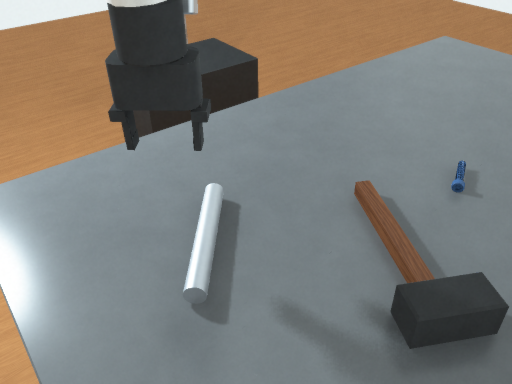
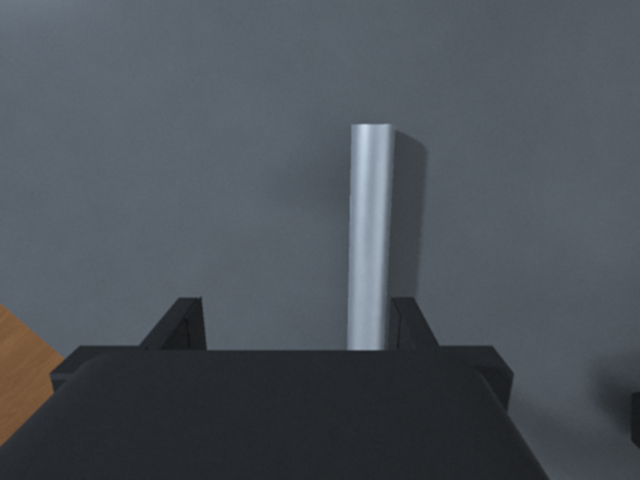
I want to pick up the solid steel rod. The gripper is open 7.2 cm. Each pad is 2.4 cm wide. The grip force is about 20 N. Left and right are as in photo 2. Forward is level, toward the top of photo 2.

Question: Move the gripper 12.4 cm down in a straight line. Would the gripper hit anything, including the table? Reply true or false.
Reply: true
